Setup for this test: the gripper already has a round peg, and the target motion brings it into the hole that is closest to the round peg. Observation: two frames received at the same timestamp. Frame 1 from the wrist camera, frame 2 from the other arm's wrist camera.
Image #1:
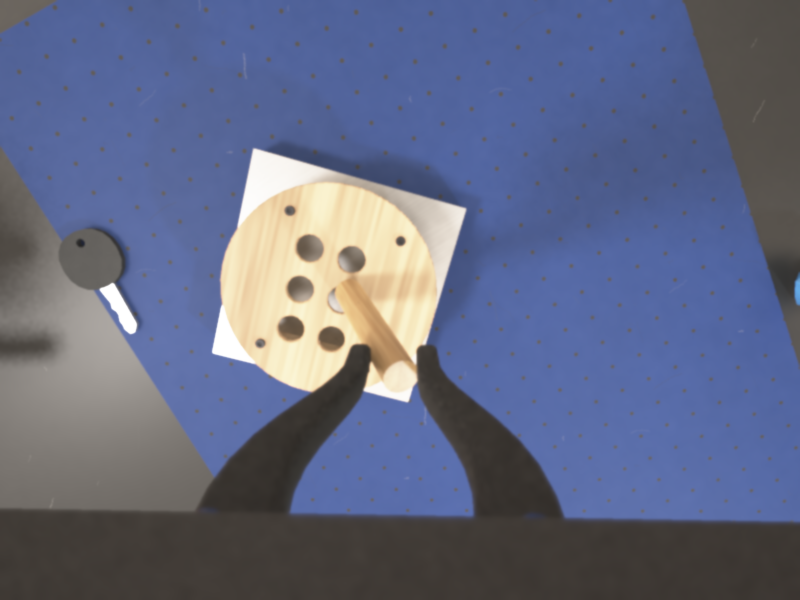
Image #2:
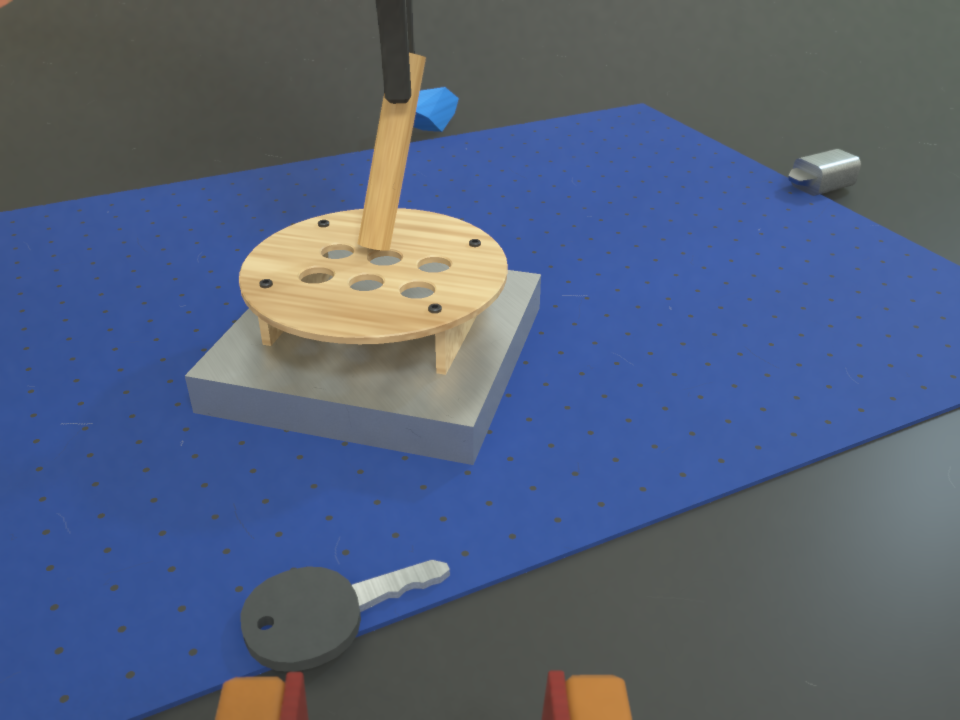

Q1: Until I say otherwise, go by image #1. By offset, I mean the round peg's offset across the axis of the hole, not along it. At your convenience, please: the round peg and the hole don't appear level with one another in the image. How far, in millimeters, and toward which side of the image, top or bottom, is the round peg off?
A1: Toward the top, 3.9 mm

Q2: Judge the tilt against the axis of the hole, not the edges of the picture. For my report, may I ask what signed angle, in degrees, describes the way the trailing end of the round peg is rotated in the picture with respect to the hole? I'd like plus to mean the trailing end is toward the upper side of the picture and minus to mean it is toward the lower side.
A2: -12°

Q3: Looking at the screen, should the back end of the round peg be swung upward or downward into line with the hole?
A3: upward

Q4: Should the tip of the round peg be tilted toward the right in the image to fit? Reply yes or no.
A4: yes

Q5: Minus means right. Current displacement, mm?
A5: -3.2 mm
